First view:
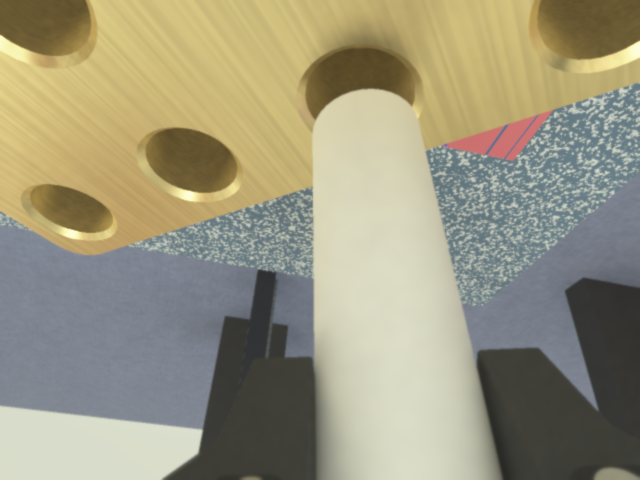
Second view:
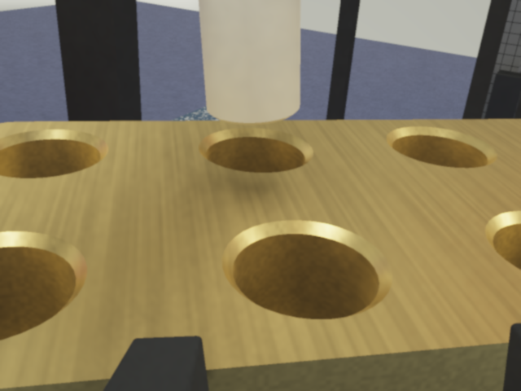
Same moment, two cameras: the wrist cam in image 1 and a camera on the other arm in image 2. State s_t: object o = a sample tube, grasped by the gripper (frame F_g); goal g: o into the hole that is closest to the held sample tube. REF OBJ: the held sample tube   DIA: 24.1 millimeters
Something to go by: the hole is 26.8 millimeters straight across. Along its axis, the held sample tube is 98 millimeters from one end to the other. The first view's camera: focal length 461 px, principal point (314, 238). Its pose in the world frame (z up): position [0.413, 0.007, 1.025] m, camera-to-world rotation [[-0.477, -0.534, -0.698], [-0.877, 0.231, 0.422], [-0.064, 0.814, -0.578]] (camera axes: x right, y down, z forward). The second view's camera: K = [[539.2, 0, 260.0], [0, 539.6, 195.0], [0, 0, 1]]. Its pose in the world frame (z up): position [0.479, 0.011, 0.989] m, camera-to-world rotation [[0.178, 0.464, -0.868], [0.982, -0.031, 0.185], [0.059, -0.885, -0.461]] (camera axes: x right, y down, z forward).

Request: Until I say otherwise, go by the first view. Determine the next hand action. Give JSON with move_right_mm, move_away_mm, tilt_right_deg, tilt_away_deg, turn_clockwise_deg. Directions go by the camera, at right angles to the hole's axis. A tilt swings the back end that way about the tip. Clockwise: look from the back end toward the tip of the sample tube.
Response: {"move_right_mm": -1.3, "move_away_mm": 0.0, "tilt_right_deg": -4, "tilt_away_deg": 3, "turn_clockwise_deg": 0}
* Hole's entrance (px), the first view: (359, 102)
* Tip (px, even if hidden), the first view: (365, 132)
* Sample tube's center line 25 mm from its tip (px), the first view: (374, 214)
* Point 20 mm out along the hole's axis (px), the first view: (358, 161)
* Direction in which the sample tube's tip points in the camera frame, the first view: [-0.01, -0.78, 0.62]
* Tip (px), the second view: (253, 109)
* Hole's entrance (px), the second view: (256, 148)
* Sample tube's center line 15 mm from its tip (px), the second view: (251, 51)
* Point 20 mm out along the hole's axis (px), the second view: (260, 74)
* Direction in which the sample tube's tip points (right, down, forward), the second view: [0.03, 0.87, 0.48]
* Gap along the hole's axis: 11 mm
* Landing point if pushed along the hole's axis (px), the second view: (251, 147)
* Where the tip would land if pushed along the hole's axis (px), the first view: (365, 102)
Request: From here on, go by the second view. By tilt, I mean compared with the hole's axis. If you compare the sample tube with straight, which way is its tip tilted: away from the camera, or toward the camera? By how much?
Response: Away from the camera, 2 degrees
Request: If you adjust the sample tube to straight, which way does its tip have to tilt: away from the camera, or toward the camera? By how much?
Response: Toward the camera, 2 degrees
